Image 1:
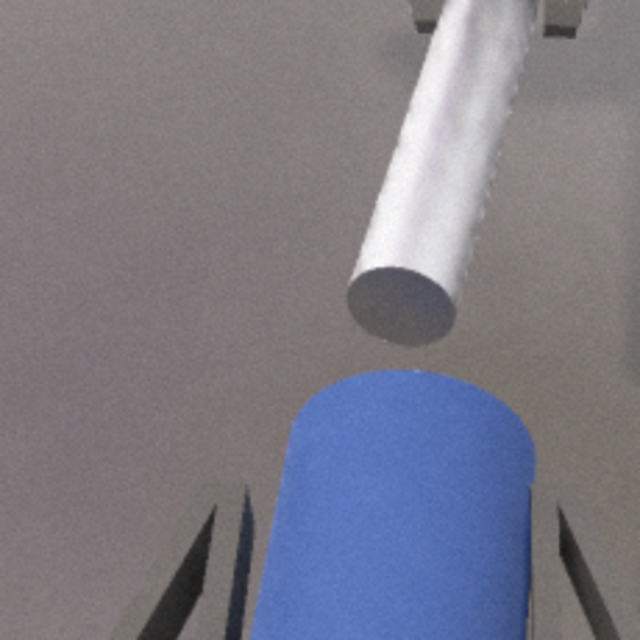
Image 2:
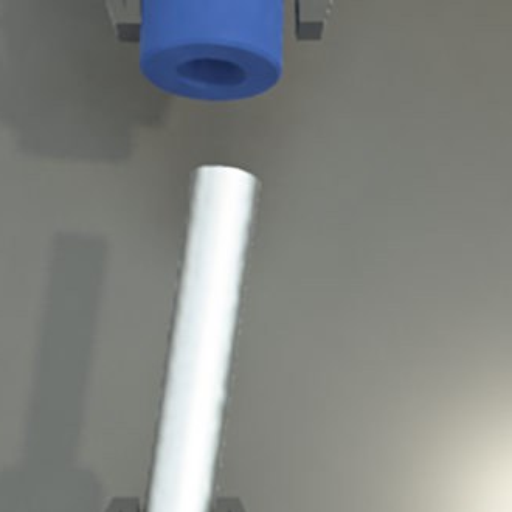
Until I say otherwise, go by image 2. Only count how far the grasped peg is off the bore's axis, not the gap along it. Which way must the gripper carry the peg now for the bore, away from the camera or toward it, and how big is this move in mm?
Away from the camera, 1.0 mm.

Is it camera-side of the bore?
Yes.

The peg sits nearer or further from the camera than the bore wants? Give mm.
Nearer, 1.0 mm.

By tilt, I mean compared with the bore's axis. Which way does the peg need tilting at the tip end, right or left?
Left

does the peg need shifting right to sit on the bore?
no

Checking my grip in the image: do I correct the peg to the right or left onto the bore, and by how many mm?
Left, 1.9 mm
